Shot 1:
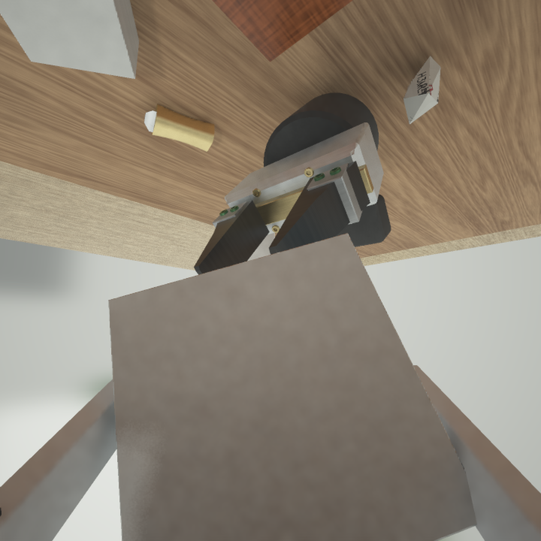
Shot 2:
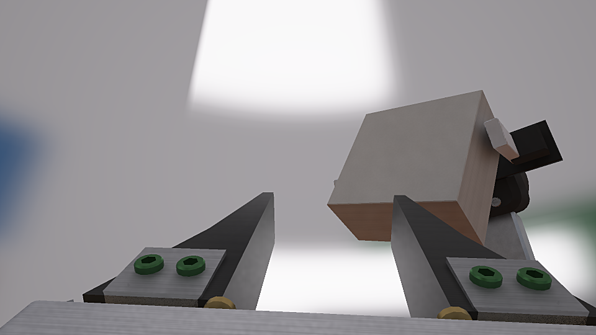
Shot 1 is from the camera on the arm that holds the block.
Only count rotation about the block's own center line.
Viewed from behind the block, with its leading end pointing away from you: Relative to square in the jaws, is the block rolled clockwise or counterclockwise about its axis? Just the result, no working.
counterclockwise

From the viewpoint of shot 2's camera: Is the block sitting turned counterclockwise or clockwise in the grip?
clockwise

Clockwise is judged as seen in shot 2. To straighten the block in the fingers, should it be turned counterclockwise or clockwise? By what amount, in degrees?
counterclockwise, 18°
